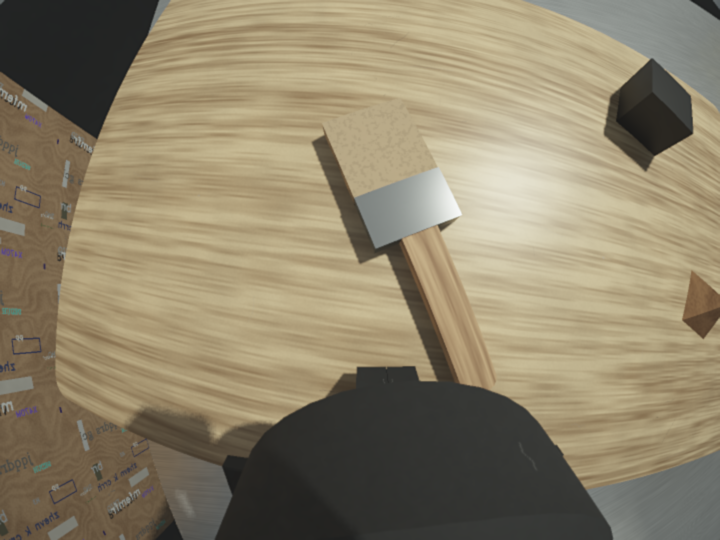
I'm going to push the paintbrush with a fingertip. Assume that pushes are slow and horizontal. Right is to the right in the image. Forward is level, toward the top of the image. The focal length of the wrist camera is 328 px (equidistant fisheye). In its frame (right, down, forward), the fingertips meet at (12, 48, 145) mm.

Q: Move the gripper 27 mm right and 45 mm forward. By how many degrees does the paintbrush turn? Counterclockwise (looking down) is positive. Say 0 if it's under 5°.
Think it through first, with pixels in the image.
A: The push goes from (385, 373) to (443, 276).
In the image, it goes mostly up.
The center of mass is at (411, 220).
The push's line passes right of the center of mass.
Pushing up, right of the center of mass, turns it counterclockwise.
Answer: 19

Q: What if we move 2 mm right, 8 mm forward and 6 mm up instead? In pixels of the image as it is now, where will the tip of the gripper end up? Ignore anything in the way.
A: (392, 359)

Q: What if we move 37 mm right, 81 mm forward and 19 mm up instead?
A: (471, 188)

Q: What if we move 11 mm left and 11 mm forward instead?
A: (362, 349)
